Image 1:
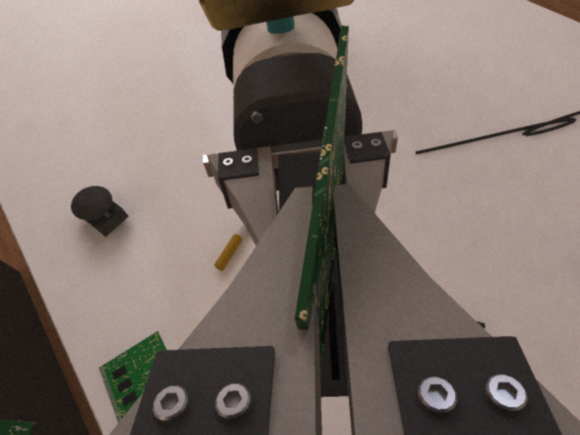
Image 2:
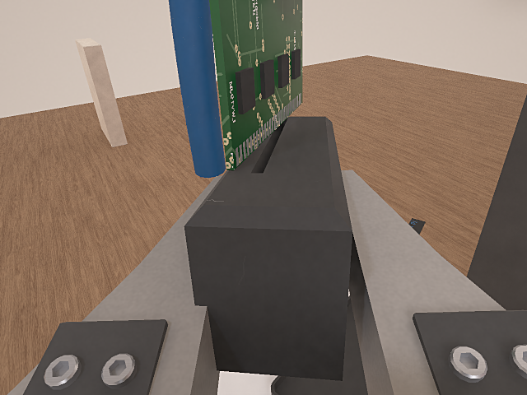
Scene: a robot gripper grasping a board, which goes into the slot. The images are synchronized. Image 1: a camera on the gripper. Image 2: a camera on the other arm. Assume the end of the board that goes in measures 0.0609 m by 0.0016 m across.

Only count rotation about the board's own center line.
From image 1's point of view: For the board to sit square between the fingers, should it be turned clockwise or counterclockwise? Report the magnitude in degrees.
counterclockwise, 10°
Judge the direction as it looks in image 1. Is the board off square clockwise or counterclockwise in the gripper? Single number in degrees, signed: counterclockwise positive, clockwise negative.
-10
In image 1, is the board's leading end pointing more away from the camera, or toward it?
away
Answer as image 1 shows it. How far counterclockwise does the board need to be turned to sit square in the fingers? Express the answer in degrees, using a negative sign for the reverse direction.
10
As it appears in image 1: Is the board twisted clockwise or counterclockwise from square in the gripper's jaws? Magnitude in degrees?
clockwise, 10°
